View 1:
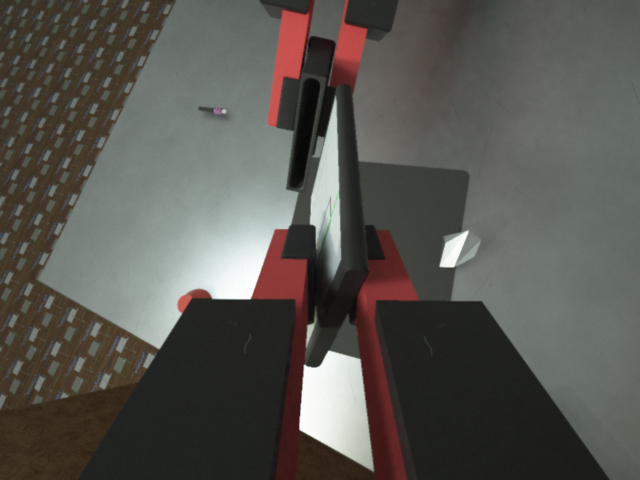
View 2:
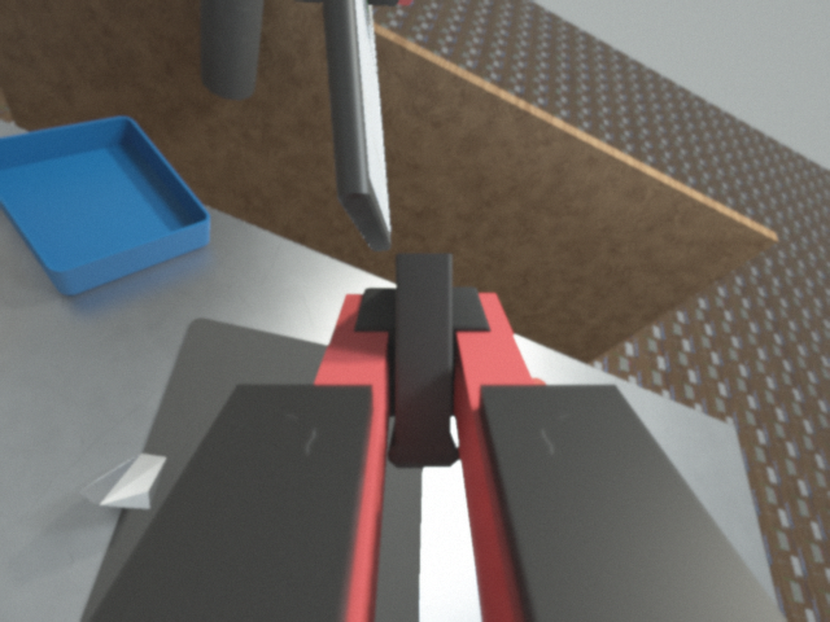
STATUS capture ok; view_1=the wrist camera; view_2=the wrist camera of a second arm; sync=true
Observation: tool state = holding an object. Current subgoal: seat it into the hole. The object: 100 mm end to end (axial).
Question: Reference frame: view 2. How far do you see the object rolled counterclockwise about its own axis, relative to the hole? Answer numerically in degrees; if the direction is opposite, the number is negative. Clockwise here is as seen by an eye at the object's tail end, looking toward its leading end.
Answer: -1

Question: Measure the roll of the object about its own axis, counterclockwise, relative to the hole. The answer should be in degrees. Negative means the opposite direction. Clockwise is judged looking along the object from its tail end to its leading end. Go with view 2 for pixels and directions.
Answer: -1

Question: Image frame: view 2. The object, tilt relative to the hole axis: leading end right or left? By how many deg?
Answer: 5° right

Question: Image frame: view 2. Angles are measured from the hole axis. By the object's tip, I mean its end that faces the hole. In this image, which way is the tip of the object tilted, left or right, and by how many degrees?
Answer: Right, 5 degrees

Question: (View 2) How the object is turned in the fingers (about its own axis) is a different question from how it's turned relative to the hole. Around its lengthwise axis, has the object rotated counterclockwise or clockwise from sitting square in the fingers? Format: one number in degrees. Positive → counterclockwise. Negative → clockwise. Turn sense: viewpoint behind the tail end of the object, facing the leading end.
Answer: -12

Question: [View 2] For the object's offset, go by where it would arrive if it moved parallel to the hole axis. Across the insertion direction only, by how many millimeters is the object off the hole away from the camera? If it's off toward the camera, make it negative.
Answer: -6.3 mm
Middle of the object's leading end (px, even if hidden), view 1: x=329, y=147
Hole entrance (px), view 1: x=303, y=141
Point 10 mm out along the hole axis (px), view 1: x=301, y=152
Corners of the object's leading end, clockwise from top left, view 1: x=338, y=84, x=350, y=86, x=321, y=195, x=312, y=193
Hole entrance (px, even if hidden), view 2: x=420, y=273
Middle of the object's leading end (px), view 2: x=371, y=231
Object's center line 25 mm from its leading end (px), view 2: x=363, y=142
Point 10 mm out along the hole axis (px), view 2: x=420, y=239
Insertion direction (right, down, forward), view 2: [0.00, 1.00, -0.03]
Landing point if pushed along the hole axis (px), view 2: x=370, y=270
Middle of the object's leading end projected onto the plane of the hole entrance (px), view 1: x=330, y=135

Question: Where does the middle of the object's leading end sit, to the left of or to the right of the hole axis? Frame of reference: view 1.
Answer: Right
